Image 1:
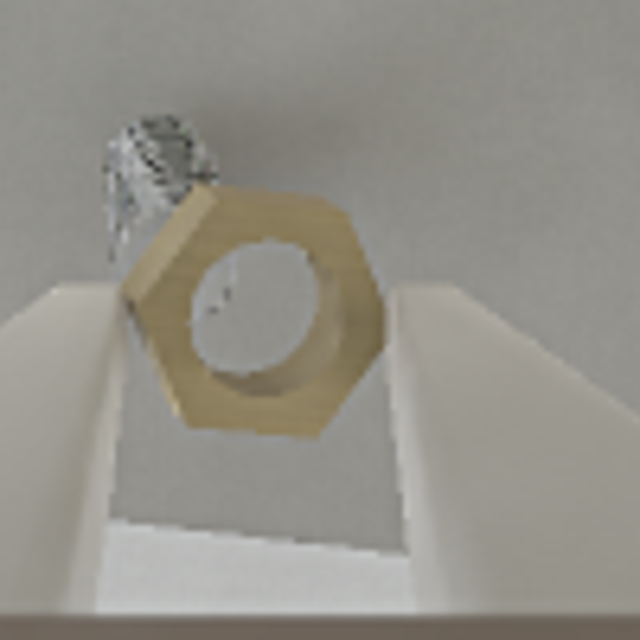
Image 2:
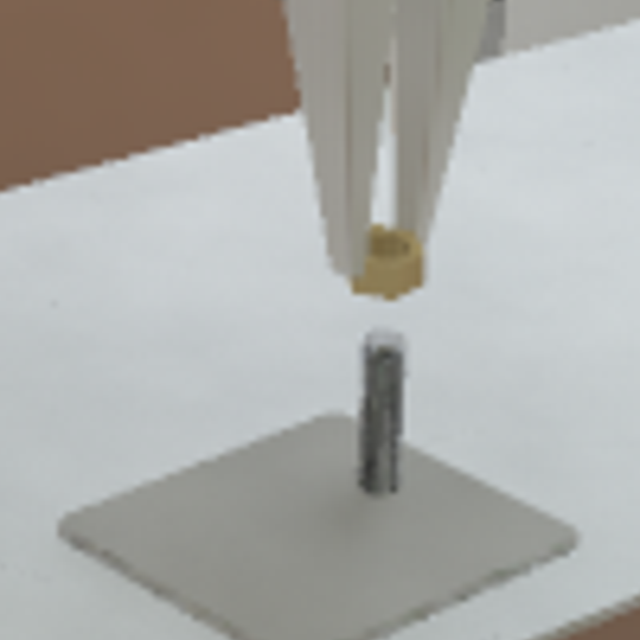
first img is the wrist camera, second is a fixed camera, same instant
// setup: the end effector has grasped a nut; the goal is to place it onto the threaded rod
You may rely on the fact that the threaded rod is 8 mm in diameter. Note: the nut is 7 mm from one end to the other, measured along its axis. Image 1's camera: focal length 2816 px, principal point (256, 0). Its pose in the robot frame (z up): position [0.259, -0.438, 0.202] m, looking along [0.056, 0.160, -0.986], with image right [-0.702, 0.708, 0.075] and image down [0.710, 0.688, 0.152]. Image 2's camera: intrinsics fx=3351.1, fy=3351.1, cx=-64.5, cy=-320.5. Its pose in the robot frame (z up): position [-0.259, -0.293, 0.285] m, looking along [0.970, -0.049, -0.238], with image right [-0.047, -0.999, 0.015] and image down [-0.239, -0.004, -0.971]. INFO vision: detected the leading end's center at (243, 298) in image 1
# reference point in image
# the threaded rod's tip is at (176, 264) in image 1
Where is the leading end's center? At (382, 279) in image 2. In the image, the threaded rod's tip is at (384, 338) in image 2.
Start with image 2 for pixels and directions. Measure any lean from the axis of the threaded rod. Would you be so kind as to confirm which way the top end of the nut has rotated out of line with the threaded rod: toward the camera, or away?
Toward

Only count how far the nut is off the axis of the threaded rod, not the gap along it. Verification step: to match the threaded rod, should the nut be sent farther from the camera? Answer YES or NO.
YES

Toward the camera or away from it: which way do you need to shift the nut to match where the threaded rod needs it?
Away

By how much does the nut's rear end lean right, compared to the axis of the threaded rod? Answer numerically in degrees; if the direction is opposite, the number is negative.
0

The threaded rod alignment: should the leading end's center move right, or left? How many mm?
right, 0.9 mm
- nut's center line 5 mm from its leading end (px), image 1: (261, 313)
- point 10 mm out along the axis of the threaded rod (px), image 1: (184, 306)
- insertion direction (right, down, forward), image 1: [-0.07, -0.15, 0.99]
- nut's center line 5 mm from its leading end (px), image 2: (383, 254)
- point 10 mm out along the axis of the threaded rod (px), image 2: (387, 285)
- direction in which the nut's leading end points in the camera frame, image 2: [0.01, 0.92, 0.38]
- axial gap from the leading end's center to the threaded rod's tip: 12.6 mm
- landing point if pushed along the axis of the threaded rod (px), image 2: (379, 345)
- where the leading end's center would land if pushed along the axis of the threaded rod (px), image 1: (229, 246)
